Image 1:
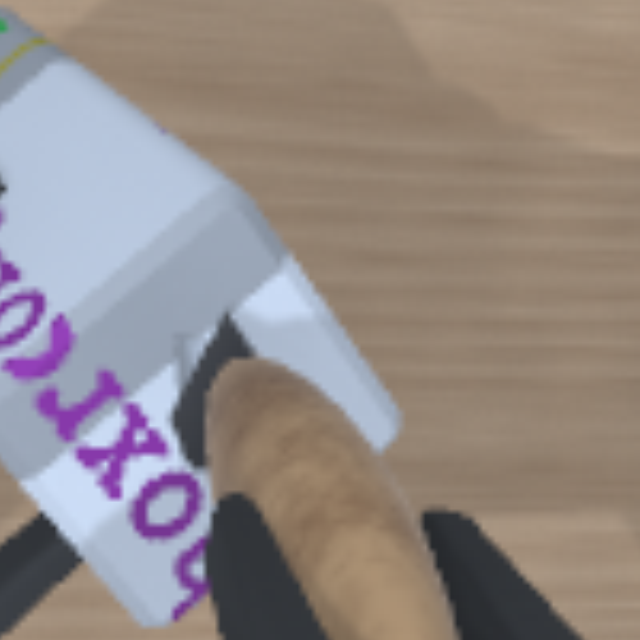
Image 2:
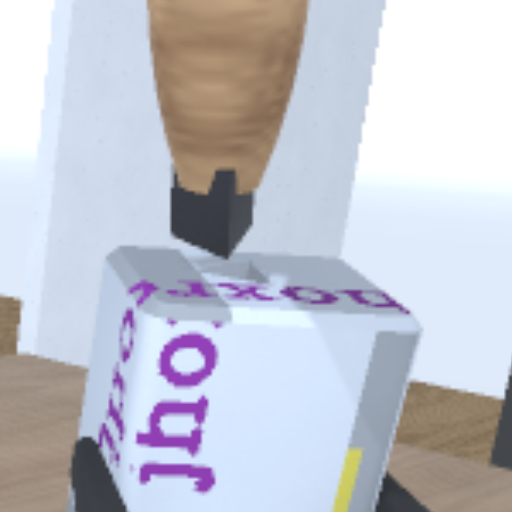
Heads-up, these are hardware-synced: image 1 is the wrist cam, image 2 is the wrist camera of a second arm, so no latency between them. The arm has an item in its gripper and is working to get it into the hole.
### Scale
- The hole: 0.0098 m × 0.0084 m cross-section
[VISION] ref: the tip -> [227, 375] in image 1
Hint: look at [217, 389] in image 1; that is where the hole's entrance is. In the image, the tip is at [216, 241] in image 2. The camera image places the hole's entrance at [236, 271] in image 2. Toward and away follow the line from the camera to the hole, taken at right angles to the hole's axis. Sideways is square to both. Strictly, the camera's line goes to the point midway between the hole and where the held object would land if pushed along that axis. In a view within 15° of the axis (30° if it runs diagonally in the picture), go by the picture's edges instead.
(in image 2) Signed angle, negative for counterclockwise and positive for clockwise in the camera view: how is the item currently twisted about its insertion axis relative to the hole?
31°
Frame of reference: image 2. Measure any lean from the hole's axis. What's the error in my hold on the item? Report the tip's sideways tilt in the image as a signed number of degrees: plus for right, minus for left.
7°
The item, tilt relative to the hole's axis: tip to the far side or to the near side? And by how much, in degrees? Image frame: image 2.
Far side, 12 degrees
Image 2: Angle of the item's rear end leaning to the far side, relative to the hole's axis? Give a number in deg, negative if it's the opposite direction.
-12
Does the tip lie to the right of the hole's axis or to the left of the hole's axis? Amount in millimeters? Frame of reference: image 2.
Left, 2.6 mm
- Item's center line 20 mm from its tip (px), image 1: [292, 495]
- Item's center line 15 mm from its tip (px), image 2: [222, 98]
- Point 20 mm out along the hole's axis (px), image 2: [276, 71]
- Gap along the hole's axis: 2.9 mm
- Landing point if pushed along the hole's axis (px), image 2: [211, 267]
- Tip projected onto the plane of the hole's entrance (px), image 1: [209, 358]
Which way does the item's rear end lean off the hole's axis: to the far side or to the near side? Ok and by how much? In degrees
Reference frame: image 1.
Near side, 12 degrees
